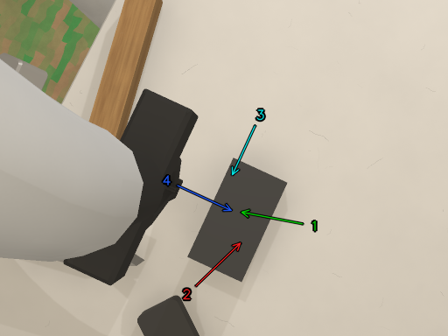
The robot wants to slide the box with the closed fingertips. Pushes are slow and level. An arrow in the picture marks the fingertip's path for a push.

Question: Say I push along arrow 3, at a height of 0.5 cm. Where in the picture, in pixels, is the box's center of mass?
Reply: [238, 217]

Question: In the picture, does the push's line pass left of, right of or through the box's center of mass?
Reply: Left of it

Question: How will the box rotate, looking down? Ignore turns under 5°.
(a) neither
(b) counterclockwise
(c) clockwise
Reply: b
